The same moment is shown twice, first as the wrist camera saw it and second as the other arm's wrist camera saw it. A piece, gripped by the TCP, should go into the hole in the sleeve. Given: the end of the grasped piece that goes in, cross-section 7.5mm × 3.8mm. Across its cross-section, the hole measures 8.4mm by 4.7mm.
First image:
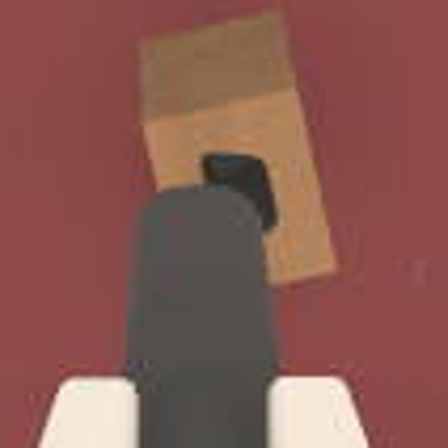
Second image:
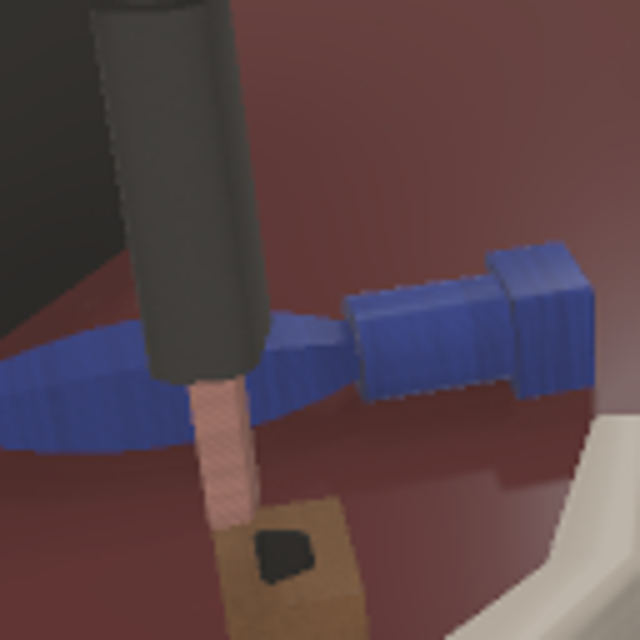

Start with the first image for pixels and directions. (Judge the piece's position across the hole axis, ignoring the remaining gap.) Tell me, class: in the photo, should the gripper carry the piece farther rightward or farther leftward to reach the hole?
It should carry it farther rightward.

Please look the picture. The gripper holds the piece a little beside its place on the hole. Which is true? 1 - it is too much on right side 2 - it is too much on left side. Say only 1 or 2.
2

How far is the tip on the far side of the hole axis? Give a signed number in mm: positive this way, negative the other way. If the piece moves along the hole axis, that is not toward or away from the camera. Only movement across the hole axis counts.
0.5

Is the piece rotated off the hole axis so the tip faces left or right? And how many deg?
Right, 1 degree

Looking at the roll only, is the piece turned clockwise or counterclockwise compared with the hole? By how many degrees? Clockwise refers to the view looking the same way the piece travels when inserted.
Clockwise, 13 degrees

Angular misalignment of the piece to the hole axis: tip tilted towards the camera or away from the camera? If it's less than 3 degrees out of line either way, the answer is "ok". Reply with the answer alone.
Away
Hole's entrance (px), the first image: (241, 198)
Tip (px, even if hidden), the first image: (197, 237)
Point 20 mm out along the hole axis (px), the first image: (254, 305)
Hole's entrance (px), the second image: (284, 553)
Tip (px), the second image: (236, 510)
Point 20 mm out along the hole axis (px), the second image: (259, 365)
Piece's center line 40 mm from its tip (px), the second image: (171, 67)
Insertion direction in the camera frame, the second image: [0.00, 0.81, 0.59]
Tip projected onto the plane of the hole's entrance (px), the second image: (244, 560)
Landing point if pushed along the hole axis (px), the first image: (195, 210)
